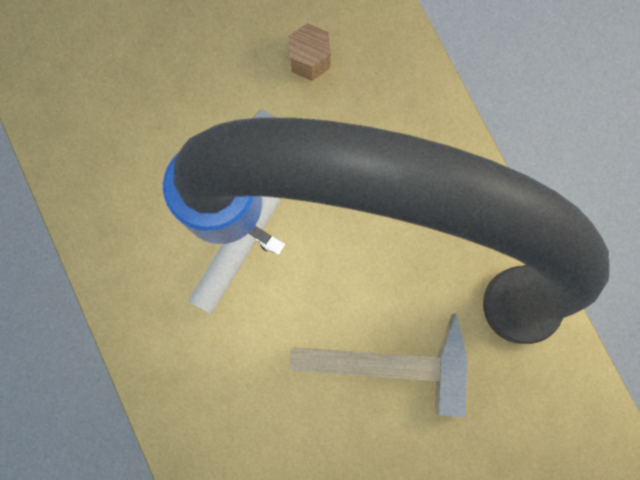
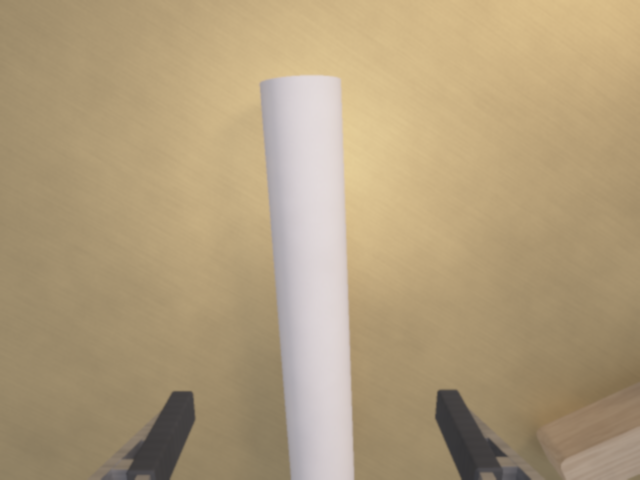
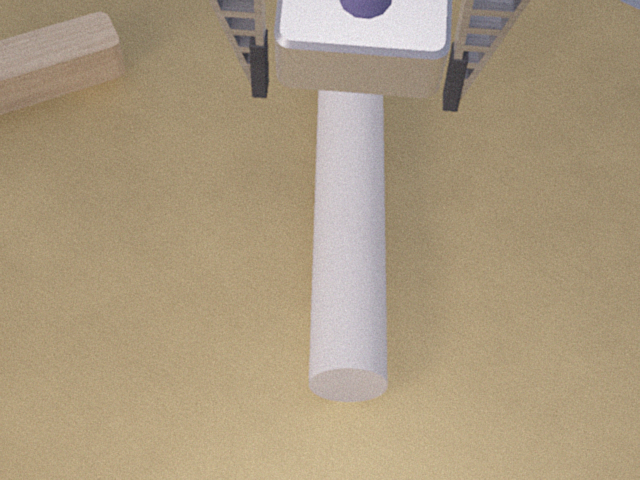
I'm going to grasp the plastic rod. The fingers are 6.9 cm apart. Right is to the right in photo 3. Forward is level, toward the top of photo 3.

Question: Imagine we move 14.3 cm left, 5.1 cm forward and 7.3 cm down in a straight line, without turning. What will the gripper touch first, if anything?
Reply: The hammer
